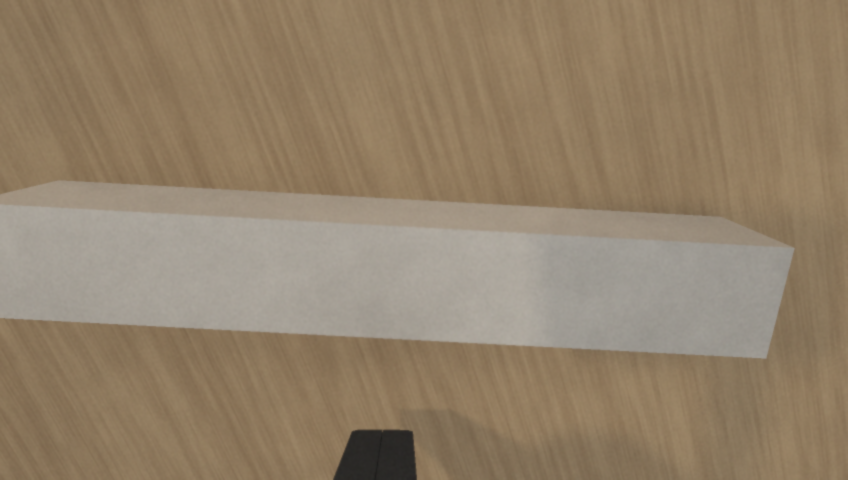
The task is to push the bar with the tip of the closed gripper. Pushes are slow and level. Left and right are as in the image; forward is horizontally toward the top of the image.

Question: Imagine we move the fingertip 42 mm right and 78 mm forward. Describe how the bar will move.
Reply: It slides, and turns counterclockwise by about 30° (seen from above).

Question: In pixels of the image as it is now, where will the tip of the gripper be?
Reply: (594, 87)

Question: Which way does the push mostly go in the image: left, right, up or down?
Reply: up

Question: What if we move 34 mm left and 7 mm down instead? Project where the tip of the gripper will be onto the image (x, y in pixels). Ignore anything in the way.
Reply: (248, 418)

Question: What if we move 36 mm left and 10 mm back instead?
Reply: (234, 472)
